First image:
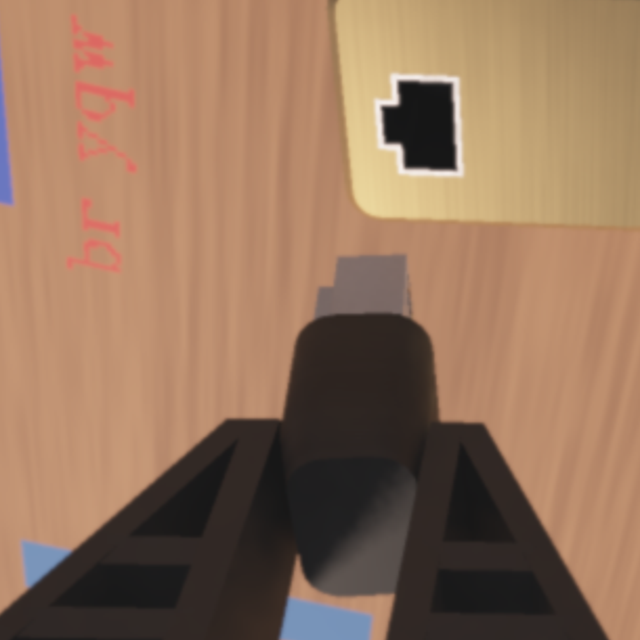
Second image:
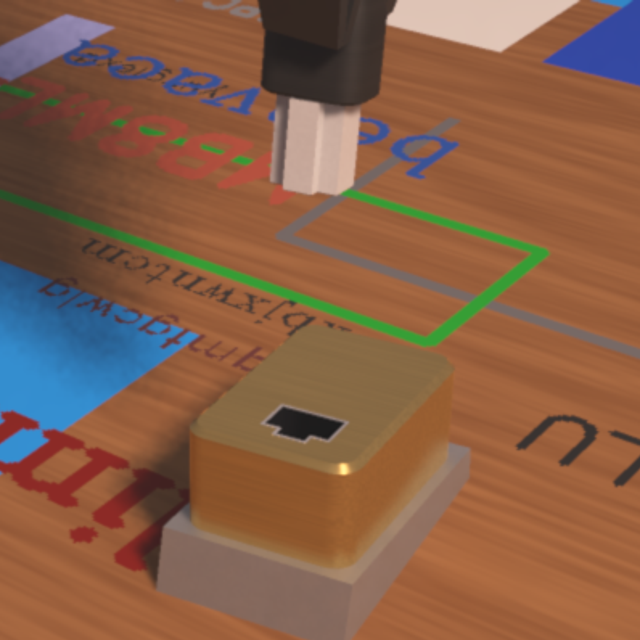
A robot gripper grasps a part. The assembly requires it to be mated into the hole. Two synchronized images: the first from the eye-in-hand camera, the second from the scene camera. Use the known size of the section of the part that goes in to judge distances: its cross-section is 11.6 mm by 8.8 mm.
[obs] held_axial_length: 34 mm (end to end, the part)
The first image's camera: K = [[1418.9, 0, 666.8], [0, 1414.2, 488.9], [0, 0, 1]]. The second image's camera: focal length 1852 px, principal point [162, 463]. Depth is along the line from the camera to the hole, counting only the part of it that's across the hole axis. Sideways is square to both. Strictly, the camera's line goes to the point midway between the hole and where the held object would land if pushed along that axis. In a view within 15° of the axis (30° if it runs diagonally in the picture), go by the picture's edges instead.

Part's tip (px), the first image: [378, 305]
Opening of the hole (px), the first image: [427, 126]
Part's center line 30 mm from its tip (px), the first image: [361, 496]
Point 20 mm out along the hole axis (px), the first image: [405, 202]
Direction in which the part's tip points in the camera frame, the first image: [-0.11, -0.63, 0.77]
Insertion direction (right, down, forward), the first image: [-0.01, -0.63, 0.78]
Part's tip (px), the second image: [311, 185]
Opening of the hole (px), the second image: [304, 423]
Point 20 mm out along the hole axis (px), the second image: [308, 317]
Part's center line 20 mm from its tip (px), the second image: [322, 60]
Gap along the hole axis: 43 mm
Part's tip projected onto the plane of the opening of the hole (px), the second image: [303, 420]
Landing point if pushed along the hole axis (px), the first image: [432, 122]
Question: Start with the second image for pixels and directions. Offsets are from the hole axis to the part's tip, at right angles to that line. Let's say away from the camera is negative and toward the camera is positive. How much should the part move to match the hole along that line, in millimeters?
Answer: +1 mm
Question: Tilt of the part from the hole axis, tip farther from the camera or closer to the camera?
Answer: Closer
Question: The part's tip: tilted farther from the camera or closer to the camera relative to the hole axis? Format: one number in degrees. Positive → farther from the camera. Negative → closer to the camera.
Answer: -5
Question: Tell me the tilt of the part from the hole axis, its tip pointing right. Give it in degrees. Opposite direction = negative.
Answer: -3
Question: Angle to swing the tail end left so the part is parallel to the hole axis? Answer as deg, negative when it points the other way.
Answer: +3
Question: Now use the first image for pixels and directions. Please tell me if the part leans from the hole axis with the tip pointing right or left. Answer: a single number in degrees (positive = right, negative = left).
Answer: -6
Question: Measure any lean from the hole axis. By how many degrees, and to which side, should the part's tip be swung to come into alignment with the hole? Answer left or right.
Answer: 6 degrees, right
